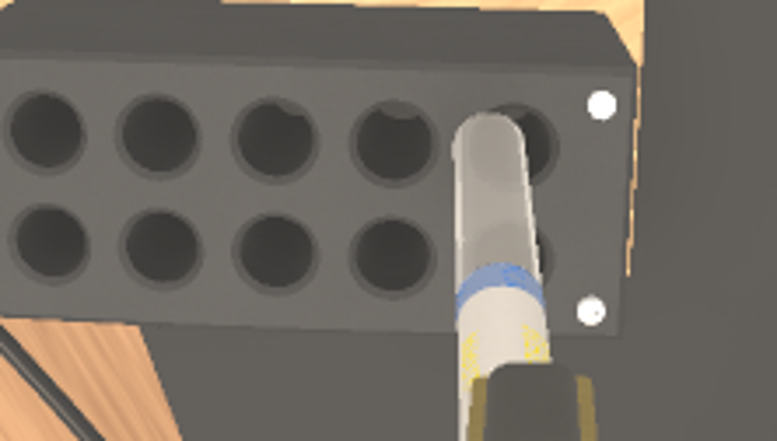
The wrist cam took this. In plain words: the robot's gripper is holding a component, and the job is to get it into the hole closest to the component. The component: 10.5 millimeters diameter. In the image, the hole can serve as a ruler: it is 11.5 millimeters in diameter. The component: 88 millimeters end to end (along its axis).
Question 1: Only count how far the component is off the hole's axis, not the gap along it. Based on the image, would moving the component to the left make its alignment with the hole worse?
Yes

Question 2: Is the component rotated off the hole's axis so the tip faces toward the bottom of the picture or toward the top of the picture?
Up

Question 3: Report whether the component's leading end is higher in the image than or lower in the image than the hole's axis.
Higher
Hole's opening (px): [514, 148]
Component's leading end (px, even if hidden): [488, 141]
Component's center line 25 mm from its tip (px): [494, 224]
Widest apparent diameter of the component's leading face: 63 px
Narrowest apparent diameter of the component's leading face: 56 px
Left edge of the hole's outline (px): [475, 148]
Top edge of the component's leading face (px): [488, 113]
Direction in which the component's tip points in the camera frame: [-0.06, -0.38, 0.92]
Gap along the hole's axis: 0.0011 m
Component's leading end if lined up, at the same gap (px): [514, 149]
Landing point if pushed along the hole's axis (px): [488, 140]
